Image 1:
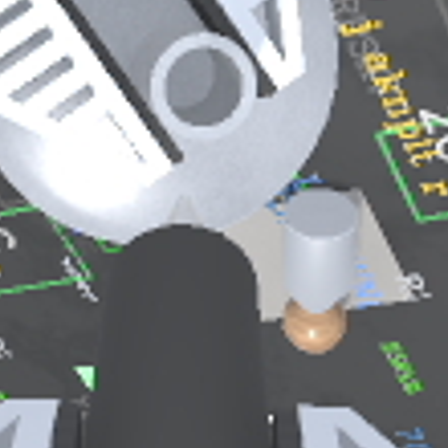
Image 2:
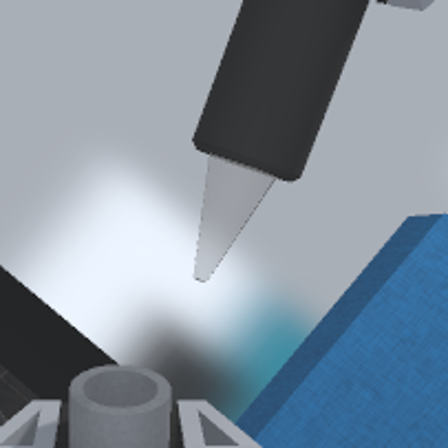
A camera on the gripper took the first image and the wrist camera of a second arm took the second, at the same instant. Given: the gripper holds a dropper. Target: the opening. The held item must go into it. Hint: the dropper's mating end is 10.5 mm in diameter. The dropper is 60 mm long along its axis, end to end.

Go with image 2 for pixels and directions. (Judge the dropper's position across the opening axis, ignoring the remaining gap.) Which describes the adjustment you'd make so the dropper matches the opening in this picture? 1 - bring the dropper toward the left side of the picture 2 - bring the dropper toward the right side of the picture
1

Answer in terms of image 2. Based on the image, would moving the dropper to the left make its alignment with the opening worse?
No

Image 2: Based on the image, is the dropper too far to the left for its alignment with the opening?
No

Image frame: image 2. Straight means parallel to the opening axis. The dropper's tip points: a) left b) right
a

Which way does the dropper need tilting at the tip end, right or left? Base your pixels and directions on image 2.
Right

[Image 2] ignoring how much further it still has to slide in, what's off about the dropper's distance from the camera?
it's too far

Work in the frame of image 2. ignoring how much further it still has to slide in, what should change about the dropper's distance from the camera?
make it closer

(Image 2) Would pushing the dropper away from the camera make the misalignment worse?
Yes

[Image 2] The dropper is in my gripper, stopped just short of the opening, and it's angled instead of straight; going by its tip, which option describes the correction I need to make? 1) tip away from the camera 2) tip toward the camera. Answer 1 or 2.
1

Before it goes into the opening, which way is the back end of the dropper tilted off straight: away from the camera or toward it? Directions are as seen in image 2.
The back end is tilted 9° away from the camera.

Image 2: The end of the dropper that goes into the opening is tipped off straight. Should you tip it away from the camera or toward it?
away
